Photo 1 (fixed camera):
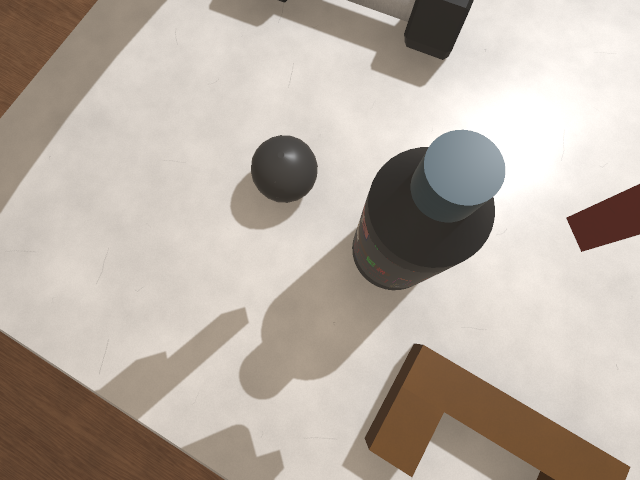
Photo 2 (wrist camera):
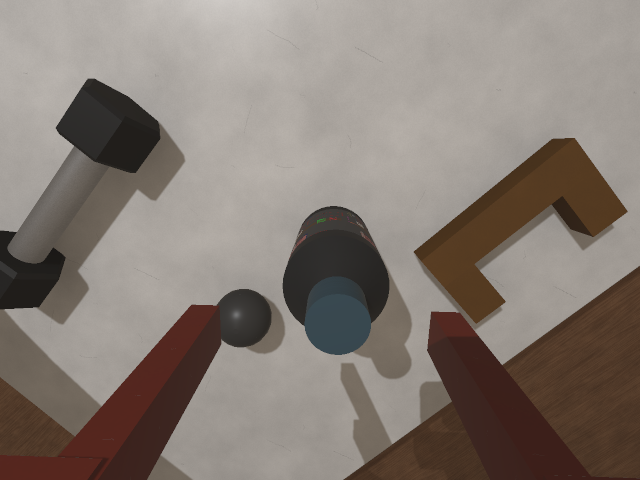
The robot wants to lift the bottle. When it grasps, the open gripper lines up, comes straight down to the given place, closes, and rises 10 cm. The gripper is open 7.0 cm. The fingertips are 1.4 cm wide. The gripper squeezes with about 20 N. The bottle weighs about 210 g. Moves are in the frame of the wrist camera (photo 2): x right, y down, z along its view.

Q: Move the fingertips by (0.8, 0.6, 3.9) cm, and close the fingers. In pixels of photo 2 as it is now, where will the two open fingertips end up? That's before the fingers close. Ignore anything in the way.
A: (262, 318) and (421, 323)

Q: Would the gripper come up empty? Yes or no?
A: No

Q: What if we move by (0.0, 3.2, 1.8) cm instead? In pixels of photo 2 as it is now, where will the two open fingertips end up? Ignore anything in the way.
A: (233, 398) and (414, 404)

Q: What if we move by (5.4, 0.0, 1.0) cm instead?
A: (375, 318) and (568, 324)
